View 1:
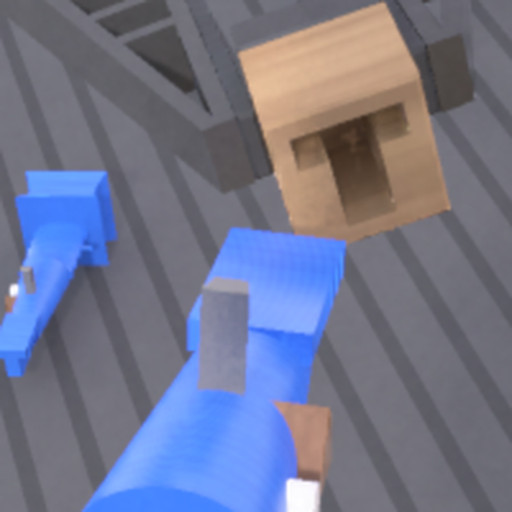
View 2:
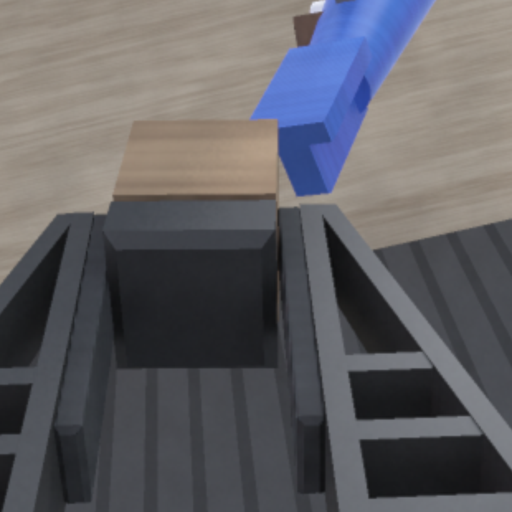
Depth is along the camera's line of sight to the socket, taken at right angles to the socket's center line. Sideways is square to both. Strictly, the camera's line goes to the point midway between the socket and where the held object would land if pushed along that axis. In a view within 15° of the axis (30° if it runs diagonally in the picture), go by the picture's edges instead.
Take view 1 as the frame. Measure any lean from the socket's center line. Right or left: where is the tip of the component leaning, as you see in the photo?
right

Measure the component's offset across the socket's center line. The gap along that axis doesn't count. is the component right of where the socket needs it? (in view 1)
no

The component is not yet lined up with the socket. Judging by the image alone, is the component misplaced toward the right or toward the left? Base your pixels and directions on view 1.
Toward the left

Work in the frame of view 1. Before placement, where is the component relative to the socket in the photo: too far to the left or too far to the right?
It's too far to the left.

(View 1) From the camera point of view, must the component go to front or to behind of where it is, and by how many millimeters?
To front, 2.5 mm

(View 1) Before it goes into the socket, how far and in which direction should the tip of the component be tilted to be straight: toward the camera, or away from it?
11° toward the camera

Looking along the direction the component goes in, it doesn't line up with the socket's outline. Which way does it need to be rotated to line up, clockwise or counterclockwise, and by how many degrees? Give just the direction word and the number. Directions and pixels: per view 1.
counterclockwise 19

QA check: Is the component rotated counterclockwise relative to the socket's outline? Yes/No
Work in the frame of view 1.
No

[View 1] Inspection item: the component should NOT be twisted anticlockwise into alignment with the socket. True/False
False
